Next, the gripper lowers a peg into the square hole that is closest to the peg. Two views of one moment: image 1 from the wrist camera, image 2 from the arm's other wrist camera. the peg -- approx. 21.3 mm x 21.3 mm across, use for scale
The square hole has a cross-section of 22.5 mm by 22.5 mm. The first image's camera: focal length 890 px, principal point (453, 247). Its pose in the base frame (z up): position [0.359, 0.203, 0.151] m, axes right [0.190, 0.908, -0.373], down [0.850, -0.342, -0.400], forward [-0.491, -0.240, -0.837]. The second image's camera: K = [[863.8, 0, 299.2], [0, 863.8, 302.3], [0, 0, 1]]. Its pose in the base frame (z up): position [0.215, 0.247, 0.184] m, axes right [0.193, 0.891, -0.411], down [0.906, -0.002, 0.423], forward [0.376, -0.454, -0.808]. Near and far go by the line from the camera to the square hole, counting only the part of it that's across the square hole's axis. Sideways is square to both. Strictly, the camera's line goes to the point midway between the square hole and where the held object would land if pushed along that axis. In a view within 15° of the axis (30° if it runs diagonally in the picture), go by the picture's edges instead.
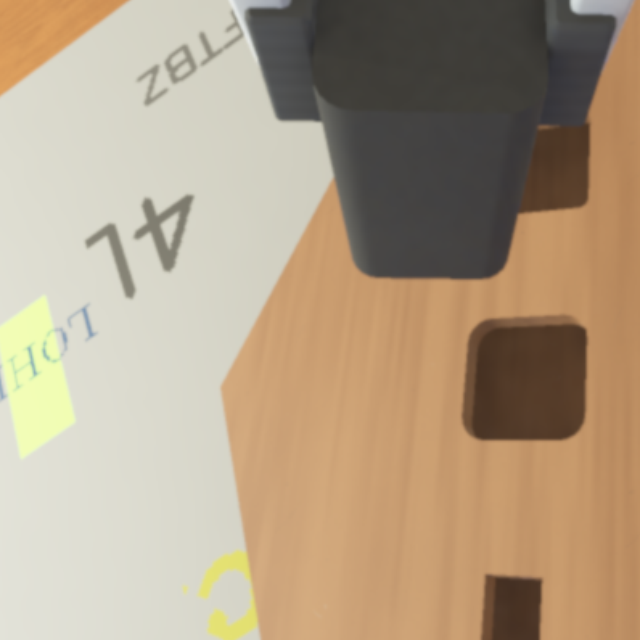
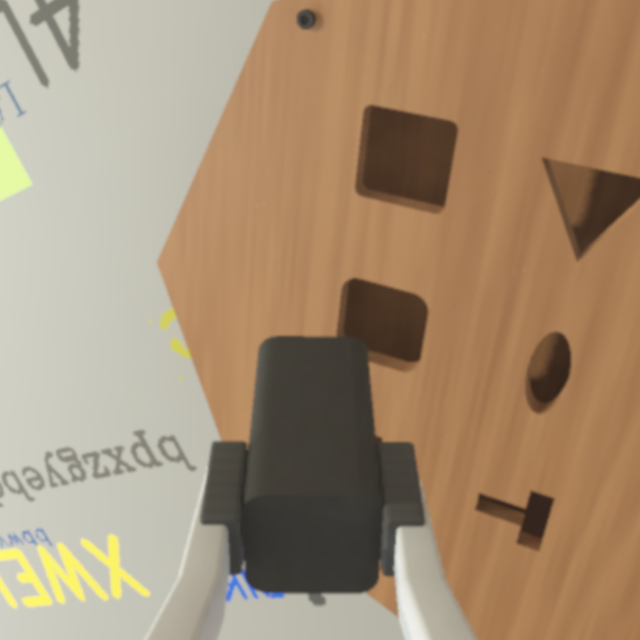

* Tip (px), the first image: (430, 206)
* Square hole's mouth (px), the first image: (524, 376)
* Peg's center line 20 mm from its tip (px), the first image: (431, 134)
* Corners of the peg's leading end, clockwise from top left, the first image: (357, 137), (506, 139), (509, 280), (349, 278)
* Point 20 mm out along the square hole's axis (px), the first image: (485, 341)
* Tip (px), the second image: (312, 381)
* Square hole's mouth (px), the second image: (380, 325)
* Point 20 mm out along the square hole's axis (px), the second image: (351, 364)
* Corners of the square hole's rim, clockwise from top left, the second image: (343, 273), (431, 298), (417, 376), (334, 351)
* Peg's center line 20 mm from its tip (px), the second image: (312, 448)
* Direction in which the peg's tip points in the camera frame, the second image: [0.02, -0.51, 0.86]
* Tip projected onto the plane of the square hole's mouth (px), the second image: (388, 287)
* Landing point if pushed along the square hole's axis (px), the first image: (530, 317)
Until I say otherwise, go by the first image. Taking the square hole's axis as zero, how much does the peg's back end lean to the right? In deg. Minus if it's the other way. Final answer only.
+23
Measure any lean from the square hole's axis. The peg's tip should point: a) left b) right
b
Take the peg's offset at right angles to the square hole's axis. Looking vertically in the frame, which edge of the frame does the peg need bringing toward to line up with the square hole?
The bottom edge
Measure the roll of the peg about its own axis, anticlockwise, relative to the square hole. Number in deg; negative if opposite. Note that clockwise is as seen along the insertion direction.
+4
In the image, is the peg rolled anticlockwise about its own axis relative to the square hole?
Yes
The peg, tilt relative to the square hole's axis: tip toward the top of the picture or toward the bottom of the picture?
Up
